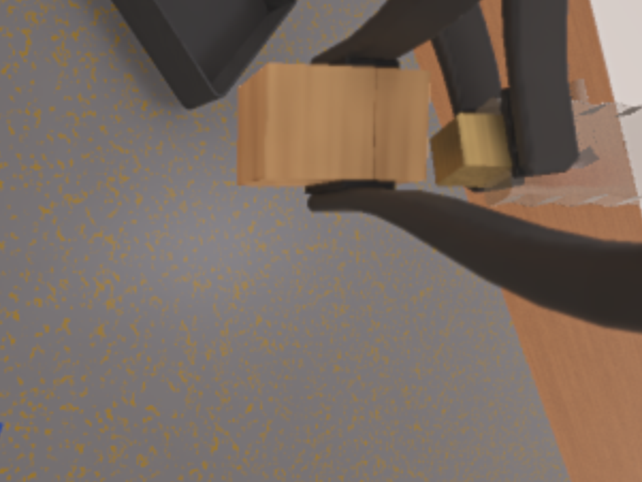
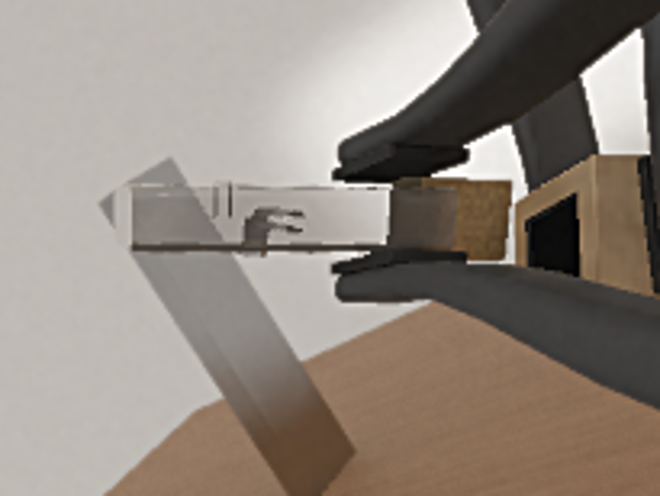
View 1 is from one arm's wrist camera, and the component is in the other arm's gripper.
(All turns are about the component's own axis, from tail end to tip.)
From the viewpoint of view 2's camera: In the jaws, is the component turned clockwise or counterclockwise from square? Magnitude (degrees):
10.1° clockwise
